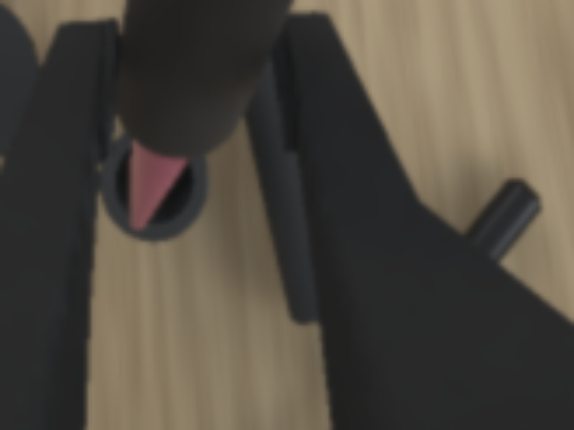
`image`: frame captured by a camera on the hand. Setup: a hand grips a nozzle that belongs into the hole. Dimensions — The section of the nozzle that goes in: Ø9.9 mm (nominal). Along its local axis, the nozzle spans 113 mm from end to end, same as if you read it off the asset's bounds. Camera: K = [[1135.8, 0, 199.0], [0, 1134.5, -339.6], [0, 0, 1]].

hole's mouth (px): (154, 181)
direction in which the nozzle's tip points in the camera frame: [-0.13, 0.65, 0.75]
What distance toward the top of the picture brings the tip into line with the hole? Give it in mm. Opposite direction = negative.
1.4
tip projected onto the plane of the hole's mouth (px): (153, 189)
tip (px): (137, 222)
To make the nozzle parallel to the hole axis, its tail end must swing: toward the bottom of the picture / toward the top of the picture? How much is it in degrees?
down, 20°
